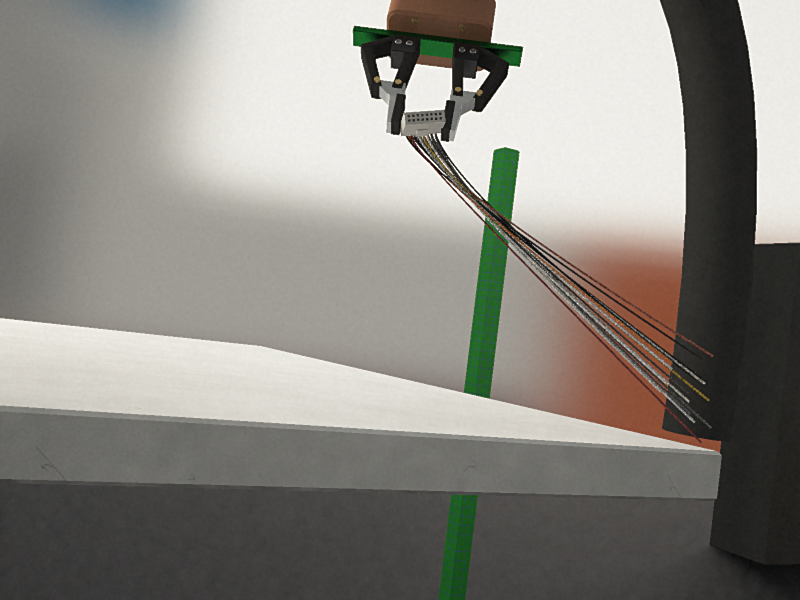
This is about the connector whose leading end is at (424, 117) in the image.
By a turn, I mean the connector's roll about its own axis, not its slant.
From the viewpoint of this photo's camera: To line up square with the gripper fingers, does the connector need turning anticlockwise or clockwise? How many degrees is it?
Clockwise, 13.9°
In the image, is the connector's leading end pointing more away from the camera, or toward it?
Toward
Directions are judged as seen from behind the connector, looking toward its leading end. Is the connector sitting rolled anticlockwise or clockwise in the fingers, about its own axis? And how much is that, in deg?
Clockwise, 13.9°
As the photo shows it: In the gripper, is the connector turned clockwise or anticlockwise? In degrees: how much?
Anticlockwise, 13.9°
